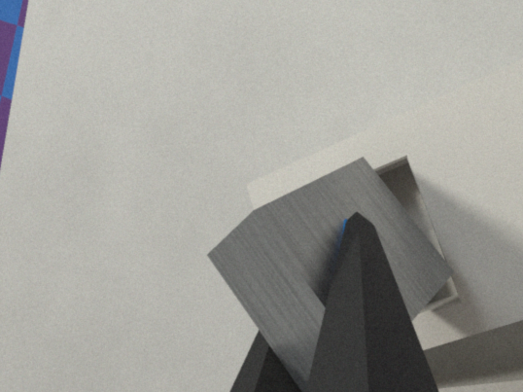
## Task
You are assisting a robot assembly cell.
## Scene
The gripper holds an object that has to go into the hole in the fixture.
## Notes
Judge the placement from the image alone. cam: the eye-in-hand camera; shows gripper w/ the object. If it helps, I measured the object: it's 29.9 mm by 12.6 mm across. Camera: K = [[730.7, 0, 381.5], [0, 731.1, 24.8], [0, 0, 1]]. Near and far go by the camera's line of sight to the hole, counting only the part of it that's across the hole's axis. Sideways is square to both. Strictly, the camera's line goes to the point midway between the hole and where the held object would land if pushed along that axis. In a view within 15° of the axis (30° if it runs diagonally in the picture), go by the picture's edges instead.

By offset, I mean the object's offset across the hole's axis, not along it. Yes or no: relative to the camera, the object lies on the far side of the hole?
Yes
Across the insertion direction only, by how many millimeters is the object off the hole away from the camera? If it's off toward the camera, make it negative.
+0.8 mm
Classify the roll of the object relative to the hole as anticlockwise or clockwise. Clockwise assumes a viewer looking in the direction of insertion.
anticlockwise
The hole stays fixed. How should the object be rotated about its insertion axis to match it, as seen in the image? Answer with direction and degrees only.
clockwise 16.9 degrees
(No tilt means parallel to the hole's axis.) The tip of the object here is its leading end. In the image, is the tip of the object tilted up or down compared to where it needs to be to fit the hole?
up
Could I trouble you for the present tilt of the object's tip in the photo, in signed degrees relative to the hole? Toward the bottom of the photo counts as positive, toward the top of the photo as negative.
-8.1°
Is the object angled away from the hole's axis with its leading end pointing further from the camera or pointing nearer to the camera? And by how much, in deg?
0.5° further
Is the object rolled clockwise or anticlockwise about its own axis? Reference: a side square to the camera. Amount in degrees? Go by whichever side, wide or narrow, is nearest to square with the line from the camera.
2.7° anticlockwise
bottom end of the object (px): [387, 230]
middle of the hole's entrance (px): [404, 237]
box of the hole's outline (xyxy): [355, 158, 459, 319]
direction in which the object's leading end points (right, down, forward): [0.39, -0.04, 0.92]
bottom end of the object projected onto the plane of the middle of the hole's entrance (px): [397, 226]
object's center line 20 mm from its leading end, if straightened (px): [340, 247]
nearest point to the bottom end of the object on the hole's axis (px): [394, 241]
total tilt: 8.1°
